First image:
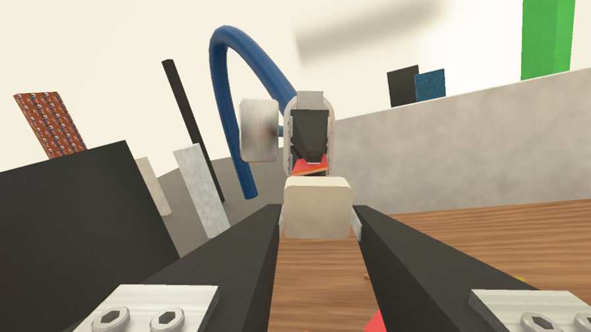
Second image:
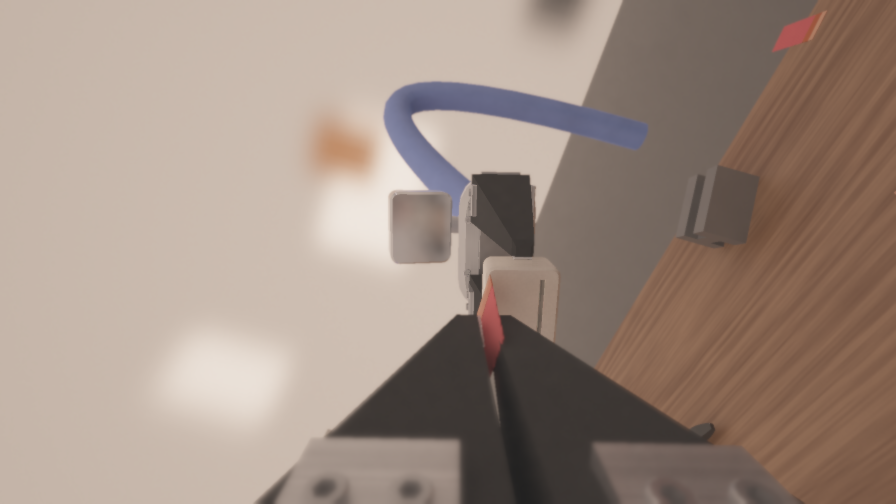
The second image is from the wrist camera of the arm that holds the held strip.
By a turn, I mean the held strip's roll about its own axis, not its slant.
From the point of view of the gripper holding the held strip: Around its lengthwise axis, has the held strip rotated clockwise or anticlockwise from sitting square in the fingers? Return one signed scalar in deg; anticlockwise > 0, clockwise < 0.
-14.0

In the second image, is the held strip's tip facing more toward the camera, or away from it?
away
